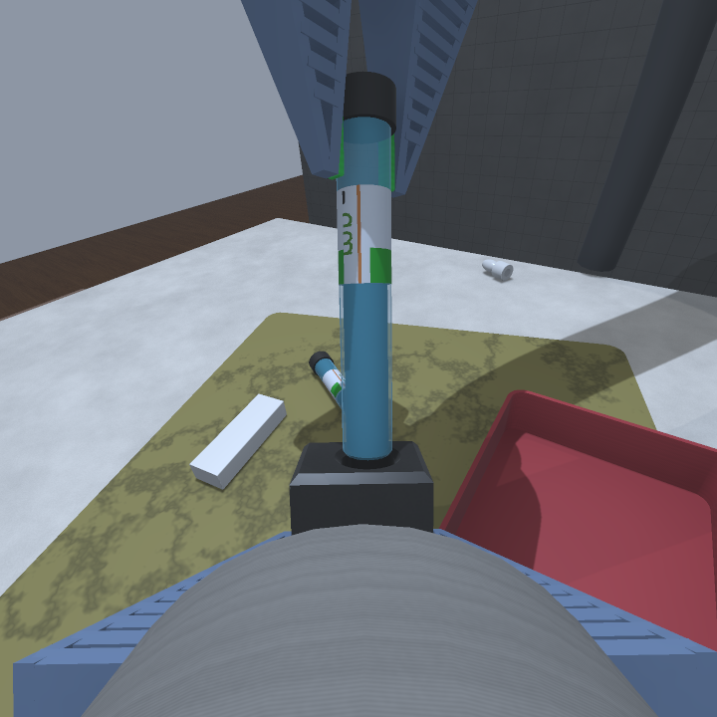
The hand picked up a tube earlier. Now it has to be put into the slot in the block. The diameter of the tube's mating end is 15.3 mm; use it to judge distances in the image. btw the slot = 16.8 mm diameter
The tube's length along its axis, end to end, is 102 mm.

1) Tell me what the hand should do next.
It's lined up and straight, so slide it straight in.
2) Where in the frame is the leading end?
(367, 451)
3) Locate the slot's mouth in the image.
(367, 455)
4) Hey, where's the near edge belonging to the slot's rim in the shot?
(367, 466)
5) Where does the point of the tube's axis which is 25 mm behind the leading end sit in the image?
(366, 371)
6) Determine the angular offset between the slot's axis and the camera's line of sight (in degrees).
68°
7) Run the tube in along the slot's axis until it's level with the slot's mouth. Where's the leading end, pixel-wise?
(367, 455)
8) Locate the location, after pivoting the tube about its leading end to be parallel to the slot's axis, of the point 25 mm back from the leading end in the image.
(366, 371)
